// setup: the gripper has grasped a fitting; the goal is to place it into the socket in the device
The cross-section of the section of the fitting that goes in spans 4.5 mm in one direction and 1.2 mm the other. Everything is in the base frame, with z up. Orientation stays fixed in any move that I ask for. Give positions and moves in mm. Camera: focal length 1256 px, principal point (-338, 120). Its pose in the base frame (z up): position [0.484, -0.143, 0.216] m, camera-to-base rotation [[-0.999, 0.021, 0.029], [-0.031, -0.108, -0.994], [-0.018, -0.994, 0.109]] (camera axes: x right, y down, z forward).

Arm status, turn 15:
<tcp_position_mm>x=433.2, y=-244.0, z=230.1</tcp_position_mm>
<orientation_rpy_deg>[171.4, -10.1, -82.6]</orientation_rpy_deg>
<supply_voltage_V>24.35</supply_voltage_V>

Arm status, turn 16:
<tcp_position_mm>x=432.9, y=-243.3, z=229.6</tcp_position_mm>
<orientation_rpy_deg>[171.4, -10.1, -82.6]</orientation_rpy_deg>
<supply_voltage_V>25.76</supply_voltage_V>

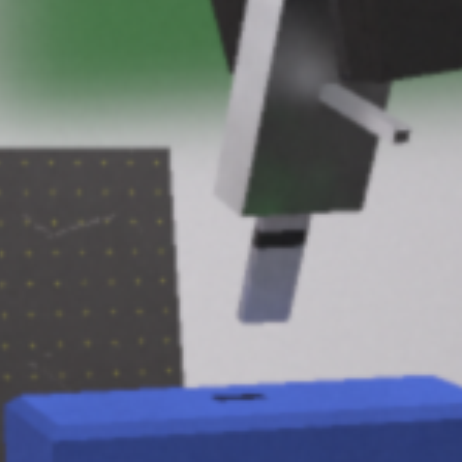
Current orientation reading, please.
[171.4, -10.1, -82.6]
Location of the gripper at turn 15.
x=433.2, y=-244.0, z=230.1
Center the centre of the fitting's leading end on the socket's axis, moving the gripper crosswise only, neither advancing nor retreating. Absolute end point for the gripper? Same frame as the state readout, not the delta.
x=435.5, y=-241.8, z=229.3
